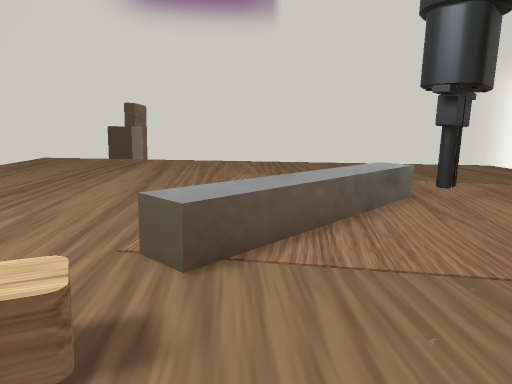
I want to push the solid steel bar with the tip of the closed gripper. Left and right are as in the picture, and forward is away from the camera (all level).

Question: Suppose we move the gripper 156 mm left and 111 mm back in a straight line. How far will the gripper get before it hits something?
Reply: About 114 mm
